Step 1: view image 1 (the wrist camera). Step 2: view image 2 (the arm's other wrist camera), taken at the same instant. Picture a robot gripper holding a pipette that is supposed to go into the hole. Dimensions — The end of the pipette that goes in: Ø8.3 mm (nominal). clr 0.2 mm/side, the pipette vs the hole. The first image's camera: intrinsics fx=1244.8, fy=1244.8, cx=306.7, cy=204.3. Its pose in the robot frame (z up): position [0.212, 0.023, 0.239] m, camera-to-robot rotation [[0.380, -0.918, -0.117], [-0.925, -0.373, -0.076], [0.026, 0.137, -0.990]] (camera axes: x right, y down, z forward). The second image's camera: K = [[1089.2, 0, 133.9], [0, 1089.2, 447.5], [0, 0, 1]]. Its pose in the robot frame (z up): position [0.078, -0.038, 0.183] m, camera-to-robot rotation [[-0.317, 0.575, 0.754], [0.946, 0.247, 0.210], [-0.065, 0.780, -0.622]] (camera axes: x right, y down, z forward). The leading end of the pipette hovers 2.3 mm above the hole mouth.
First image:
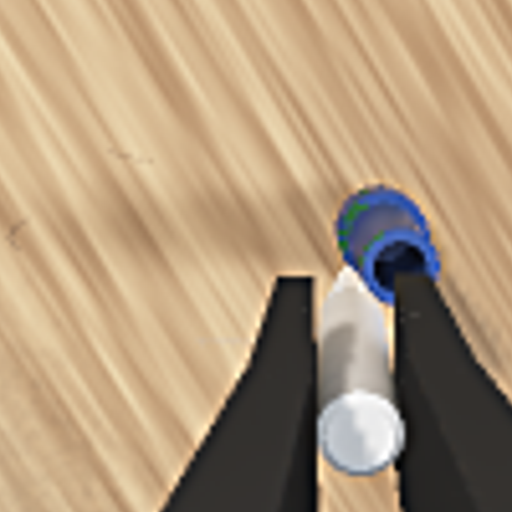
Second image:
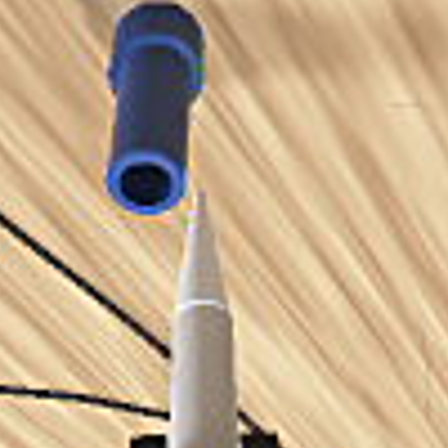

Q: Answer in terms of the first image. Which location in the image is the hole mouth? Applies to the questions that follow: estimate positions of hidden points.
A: x=400, y=267
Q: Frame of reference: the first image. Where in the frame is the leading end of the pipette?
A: x=347, y=271
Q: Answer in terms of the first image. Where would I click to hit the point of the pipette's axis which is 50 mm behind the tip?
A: x=354, y=358
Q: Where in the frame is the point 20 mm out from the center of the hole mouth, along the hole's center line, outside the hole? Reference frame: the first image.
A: x=413, y=293
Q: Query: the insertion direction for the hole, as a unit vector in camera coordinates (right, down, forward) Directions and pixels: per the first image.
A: [-0.03, -0.14, 0.99]
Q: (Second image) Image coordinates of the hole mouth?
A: x=145, y=185
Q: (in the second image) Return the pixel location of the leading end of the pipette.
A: x=199, y=193
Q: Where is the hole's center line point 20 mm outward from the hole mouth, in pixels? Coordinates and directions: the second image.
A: x=137, y=269
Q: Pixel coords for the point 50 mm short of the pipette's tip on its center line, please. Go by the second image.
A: x=204, y=433
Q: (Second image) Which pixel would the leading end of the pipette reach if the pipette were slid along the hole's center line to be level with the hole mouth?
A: x=200, y=183
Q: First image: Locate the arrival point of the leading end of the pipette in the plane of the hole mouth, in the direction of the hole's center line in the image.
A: x=346, y=268
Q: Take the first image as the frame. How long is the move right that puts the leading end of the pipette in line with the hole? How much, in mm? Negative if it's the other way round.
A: 8.7
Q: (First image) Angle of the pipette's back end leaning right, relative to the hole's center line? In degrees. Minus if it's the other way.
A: -2
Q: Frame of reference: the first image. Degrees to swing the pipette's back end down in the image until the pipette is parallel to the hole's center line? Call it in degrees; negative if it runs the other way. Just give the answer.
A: -1
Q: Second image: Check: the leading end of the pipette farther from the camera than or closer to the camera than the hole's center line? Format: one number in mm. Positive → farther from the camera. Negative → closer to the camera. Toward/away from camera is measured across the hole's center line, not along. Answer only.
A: -0.9
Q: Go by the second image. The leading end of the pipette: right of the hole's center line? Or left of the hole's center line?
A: right
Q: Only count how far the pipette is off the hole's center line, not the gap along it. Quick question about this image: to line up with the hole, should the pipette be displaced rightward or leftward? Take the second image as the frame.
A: It should be displaced leftward.
